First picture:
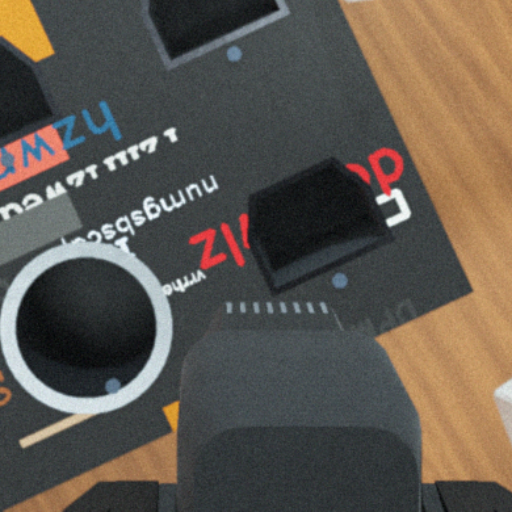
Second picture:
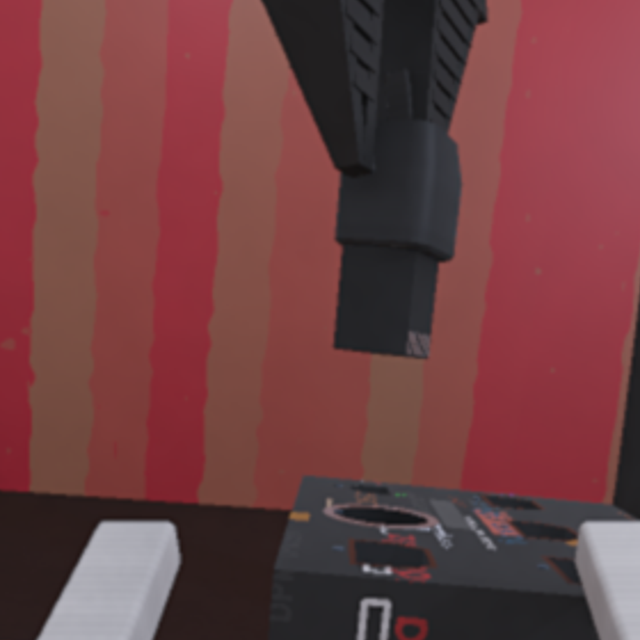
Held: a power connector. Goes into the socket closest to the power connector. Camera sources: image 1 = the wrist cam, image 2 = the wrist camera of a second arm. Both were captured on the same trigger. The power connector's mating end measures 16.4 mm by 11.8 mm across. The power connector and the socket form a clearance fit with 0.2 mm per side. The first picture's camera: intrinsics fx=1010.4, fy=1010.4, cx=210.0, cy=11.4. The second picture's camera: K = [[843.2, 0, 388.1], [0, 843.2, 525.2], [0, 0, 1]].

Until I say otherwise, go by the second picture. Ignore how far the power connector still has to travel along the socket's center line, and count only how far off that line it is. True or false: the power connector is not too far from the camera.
False

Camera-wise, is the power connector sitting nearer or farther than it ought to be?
farther

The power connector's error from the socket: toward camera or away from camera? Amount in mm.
Away from camera, 9.5 mm.

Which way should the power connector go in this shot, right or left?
It should go right.

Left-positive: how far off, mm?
4.6 mm

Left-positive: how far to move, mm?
-4.6 mm
